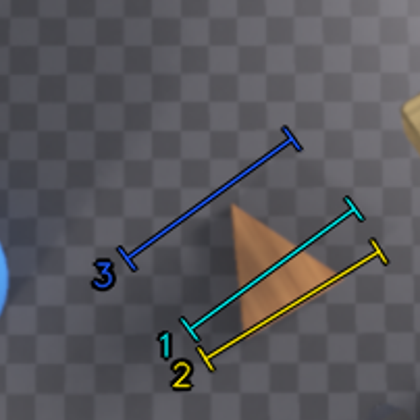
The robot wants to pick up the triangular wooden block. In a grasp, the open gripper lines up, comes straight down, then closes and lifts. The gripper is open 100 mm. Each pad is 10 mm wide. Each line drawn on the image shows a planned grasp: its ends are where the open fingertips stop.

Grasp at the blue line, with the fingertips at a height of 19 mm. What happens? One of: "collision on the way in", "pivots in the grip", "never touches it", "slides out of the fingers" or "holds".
never touches it
